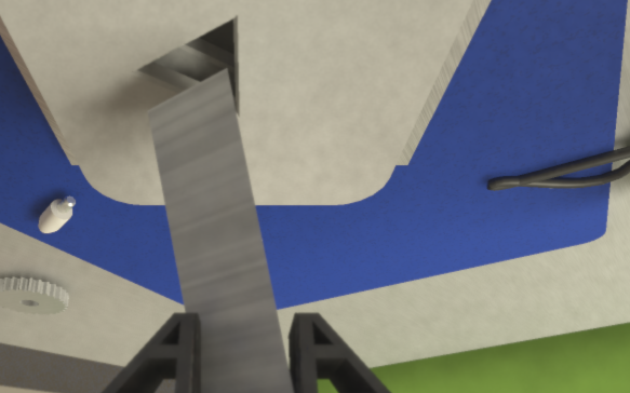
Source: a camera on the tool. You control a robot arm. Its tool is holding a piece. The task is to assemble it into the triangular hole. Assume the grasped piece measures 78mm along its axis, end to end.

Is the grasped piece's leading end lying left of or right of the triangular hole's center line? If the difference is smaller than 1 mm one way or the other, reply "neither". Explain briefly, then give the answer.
Leading end at (201, 101), triangular hole at (202, 73)
Gap along the axis ≈ 8.3 mm
Pushed straight in, it lands at (202, 74)
Its miss has a component of 0.1 px right
Scale that way ≈ 4.07 px/mm
Offset = 0.1 / 4.07 = 0.0 mm
=> neither
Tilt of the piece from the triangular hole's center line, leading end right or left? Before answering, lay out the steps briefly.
Leading end at (201, 101)
50 mm back along its center line: (241, 301)
If it were straight, that would be at (193, 292)
The difference has a component of 49.8 px right
At about 4.52 px/mm, that's 49.8 / 4.52 = 11.0 mm
Its rear end leans asin(11.0 / 50) = 13° that way, so its leading end points left
=> Left
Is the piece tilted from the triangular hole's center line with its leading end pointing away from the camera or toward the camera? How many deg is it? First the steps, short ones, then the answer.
If it were straight, the piece would be seen about 47° from end-on
It's seen about 60° from end-on
Its rear end leans 60 - 47 = 13° away from the camera, so its leading end points toward the camera
=> 13° toward
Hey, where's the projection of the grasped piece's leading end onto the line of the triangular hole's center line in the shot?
(201, 99)
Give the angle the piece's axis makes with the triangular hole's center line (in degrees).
18
